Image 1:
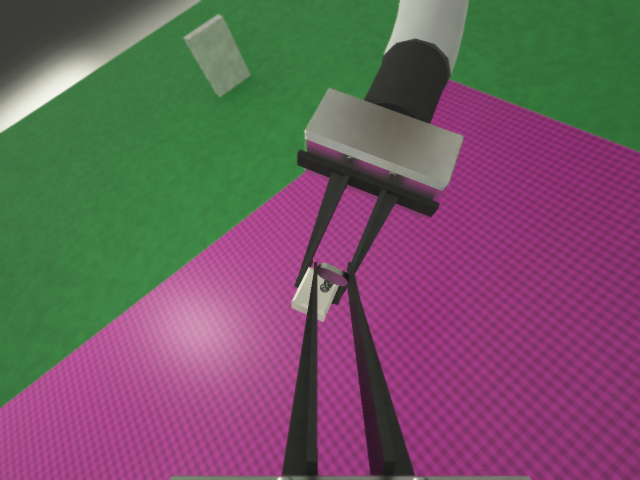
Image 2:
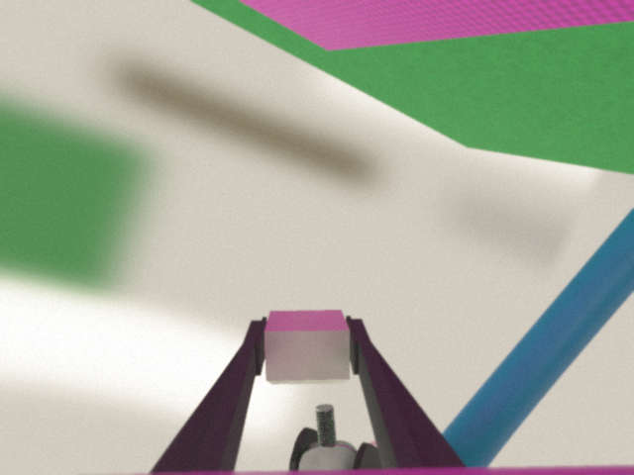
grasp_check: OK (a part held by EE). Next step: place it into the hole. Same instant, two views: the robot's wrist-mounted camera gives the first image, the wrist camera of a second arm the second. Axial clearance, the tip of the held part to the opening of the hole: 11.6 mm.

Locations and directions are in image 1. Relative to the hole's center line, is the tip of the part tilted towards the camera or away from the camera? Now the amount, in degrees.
towards, 3°
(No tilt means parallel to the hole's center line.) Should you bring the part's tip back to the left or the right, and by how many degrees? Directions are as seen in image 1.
The right, 5°
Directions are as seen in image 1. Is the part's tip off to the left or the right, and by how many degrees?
The left, 5°
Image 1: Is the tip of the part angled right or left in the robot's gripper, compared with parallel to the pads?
left
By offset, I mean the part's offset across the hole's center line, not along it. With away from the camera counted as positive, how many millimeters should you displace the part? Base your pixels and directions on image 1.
3.3 mm
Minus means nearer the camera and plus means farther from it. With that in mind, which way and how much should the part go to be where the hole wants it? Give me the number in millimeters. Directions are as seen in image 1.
+3.3 mm
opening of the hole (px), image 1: (325,287)
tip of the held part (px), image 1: (326,286)
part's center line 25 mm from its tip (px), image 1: (335,269)
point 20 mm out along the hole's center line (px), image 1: (328,276)
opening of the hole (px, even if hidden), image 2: (320,374)
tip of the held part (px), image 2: (324,407)
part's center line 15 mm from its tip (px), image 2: (328,454)
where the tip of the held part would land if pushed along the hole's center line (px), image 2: (323,370)
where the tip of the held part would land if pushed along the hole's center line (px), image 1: (324,292)
